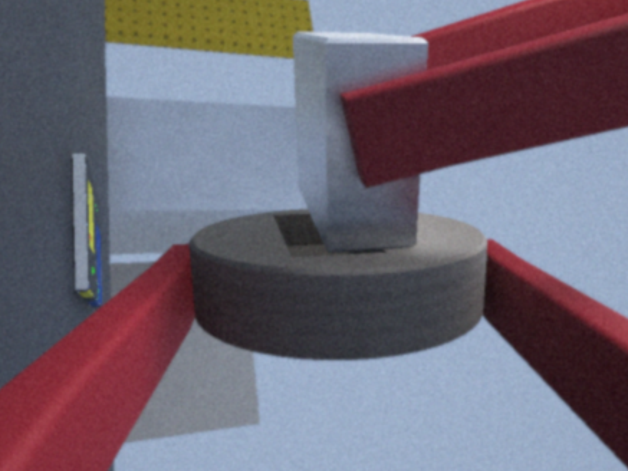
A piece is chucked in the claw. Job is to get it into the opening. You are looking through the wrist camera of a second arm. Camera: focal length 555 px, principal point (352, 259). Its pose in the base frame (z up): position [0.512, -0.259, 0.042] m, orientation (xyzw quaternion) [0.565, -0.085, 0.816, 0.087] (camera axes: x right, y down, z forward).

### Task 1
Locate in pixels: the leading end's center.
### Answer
(348, 214)

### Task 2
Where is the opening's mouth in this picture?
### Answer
(320, 230)

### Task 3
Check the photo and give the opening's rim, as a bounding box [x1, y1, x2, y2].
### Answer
[272, 212, 386, 257]

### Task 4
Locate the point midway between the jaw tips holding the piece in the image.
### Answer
(327, 117)

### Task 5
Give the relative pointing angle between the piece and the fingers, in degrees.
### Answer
76

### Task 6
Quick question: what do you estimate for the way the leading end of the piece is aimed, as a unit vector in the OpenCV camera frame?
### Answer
[-0.01, 0.92, 0.40]

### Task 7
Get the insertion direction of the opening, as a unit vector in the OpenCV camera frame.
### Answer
[0.00, 0.97, 0.25]

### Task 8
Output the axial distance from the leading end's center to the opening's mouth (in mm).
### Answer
4.2

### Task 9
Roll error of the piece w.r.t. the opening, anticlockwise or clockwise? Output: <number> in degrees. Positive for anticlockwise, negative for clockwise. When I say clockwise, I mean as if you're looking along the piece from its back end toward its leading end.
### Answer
0

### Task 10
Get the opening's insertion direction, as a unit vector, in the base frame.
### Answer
[0.00, -1.00, 0.05]

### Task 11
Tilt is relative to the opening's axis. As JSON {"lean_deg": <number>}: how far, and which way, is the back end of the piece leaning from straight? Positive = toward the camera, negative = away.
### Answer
{"lean_deg": 9}

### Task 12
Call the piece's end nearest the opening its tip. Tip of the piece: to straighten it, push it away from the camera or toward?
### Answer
Toward

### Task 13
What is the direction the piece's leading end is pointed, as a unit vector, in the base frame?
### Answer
[0.14, -0.99, 0.09]

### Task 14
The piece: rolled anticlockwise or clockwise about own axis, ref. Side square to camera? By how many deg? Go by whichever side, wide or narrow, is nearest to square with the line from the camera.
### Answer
12° anticlockwise

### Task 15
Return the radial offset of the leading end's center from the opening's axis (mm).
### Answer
7.8
